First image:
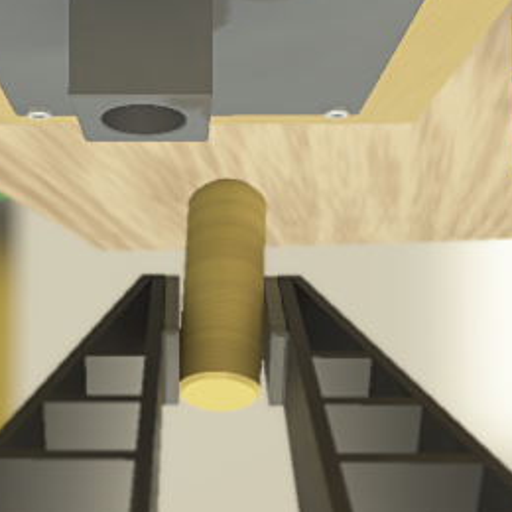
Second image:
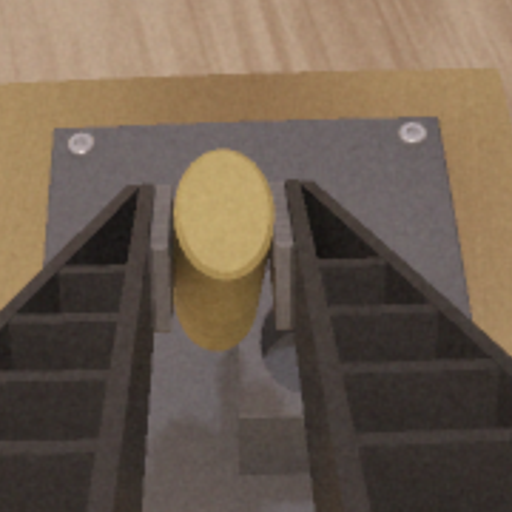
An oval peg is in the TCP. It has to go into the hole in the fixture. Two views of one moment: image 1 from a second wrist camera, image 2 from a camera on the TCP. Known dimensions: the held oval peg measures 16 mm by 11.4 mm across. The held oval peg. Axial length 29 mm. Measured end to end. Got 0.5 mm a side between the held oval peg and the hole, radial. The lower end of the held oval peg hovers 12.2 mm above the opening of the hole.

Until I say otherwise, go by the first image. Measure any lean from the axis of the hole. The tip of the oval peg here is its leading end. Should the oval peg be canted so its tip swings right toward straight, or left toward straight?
Left
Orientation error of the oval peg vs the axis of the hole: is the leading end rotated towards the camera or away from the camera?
Away
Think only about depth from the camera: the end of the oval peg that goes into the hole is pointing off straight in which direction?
Away from the camera
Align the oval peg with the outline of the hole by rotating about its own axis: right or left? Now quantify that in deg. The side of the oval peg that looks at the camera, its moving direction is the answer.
0 degrees
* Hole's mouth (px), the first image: [143, 121]
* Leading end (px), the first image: [227, 203]
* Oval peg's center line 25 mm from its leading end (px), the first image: [220, 364]
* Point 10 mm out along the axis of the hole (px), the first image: [143, 188]
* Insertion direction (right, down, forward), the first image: [0.00, -1.00, 0.07]
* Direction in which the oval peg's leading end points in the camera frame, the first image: [0.06, -0.93, 0.35]
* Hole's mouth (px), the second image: [304, 340]
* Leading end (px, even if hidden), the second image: [216, 295]
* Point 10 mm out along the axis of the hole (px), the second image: [306, 300]
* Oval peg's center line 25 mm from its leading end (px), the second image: [223, 225]
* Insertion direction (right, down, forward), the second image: [0.07, 0.58, 0.81]
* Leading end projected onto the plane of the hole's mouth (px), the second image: [218, 345]
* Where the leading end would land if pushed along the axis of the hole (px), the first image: [227, 120]
